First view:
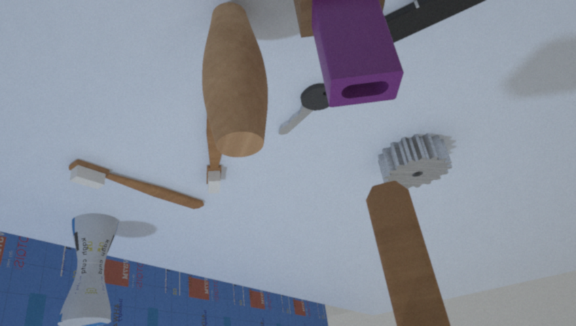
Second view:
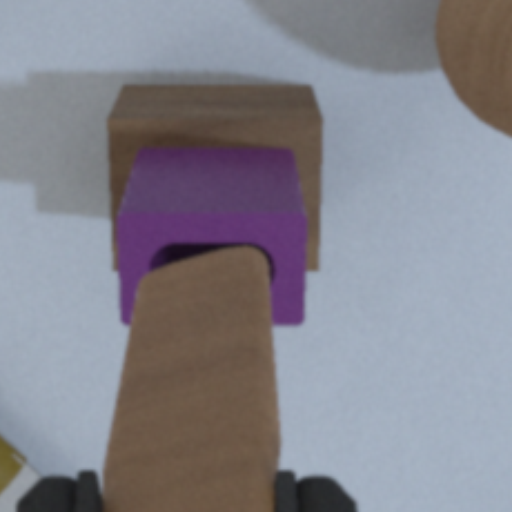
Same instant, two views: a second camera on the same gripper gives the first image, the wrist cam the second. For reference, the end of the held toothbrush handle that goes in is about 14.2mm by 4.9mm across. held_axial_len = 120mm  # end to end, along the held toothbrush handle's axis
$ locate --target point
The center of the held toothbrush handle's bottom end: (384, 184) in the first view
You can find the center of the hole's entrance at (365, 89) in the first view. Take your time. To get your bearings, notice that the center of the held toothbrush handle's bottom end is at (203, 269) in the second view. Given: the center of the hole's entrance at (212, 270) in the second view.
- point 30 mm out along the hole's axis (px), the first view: (385, 163)
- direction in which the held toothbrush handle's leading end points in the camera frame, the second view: [0.00, -0.44, 0.90]
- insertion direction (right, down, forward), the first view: [-0.13, -0.86, 0.49]
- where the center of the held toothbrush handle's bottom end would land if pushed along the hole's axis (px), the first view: (363, 106)
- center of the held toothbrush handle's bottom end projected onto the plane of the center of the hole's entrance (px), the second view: (207, 197)
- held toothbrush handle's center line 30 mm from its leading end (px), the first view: (408, 273)

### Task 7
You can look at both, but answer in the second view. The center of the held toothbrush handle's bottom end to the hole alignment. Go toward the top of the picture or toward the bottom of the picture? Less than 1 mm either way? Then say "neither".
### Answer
down

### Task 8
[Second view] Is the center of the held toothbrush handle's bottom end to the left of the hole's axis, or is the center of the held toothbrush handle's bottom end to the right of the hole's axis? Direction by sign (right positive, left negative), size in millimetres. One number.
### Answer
0

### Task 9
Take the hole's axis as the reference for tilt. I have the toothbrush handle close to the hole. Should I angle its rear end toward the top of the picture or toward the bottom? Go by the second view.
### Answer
Top

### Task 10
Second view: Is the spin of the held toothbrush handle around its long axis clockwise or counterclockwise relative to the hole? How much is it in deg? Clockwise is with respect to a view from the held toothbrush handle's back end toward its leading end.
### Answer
counterclockwise, 16°

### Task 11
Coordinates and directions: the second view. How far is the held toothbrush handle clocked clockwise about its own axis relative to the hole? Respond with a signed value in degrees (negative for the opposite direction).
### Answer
-16

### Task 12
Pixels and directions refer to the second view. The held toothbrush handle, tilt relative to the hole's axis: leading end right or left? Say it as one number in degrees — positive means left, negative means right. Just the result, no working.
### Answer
0
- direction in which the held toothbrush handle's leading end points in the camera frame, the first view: [-0.13, -0.85, 0.51]
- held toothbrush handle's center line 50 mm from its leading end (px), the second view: (190, 474)
